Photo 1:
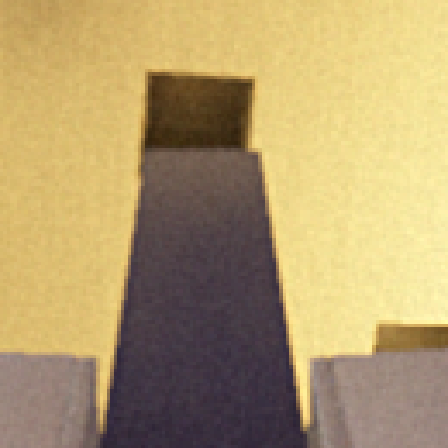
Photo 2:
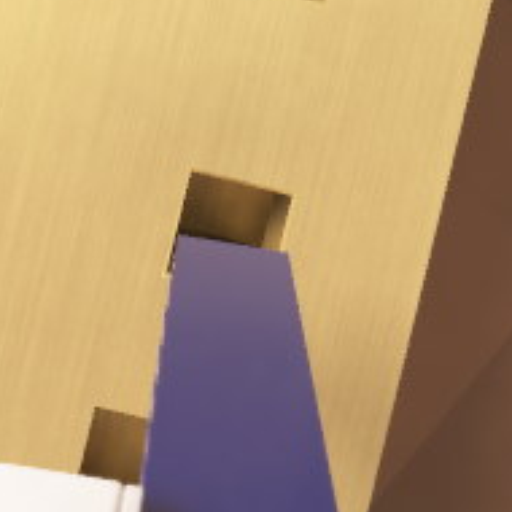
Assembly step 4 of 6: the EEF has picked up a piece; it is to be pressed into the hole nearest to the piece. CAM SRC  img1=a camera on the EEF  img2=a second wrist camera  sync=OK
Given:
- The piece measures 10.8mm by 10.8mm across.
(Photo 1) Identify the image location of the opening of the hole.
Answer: (196, 128)
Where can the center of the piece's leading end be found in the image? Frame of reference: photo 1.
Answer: (202, 204)
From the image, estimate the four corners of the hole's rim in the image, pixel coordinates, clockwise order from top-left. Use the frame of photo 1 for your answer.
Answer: (145, 71), (255, 80), (245, 183), (137, 175)
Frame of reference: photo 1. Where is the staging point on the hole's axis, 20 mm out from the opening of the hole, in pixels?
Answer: (195, 183)
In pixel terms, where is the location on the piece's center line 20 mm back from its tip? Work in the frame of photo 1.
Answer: (203, 285)
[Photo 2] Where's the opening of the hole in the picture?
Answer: (229, 235)
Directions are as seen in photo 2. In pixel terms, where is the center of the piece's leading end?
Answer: (223, 299)
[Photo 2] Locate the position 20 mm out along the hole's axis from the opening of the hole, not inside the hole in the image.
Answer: (230, 290)
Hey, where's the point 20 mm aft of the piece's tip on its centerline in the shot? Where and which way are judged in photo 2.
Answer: (224, 381)
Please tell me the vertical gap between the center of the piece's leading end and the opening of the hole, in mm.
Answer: 25
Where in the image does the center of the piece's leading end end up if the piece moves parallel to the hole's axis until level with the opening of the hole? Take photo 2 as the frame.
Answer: (223, 229)
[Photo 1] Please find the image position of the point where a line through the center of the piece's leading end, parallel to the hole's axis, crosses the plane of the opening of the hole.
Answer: (202, 133)
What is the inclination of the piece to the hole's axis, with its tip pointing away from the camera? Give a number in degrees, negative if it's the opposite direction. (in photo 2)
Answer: 0
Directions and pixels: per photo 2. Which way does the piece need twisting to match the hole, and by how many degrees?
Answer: Clockwise, 5°
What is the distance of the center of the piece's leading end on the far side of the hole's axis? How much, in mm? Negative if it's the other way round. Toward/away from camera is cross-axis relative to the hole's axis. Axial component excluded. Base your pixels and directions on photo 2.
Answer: -1
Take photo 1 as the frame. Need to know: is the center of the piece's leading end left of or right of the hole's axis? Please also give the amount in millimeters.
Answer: 1 mm right
